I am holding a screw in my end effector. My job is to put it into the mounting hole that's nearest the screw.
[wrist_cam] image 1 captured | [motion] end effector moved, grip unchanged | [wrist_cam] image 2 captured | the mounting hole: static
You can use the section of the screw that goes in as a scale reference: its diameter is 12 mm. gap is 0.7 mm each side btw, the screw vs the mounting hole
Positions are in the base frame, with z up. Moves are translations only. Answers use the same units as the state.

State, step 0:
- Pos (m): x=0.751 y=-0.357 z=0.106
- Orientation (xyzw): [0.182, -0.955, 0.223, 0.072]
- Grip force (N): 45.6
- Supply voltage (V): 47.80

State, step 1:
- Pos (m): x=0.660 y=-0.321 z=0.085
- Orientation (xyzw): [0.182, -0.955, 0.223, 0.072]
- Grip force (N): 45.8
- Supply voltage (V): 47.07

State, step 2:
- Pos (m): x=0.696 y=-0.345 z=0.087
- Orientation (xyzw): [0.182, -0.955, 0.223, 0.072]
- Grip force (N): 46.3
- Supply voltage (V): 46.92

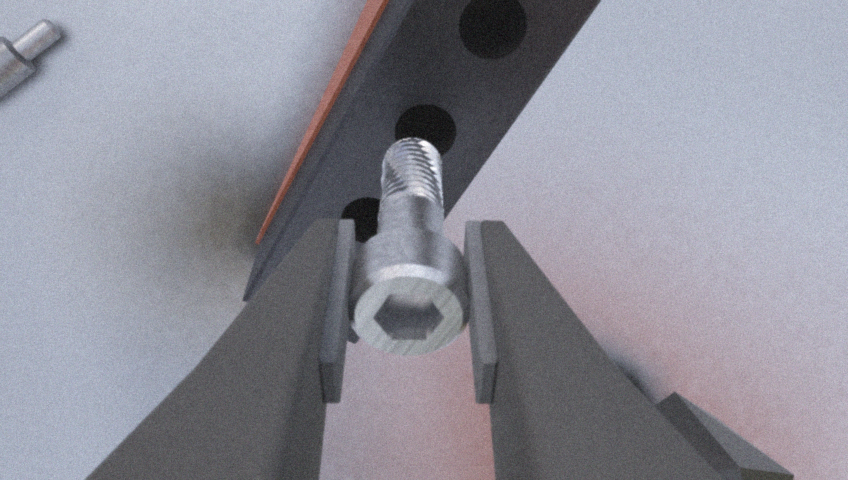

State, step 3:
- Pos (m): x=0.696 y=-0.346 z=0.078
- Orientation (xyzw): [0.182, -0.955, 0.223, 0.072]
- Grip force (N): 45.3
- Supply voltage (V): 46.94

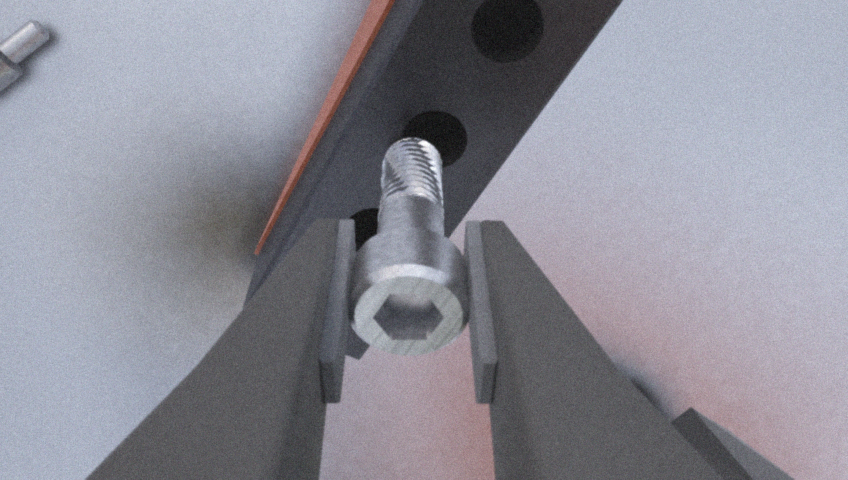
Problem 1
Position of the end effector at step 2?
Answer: x=0.696 y=-0.345 z=0.087
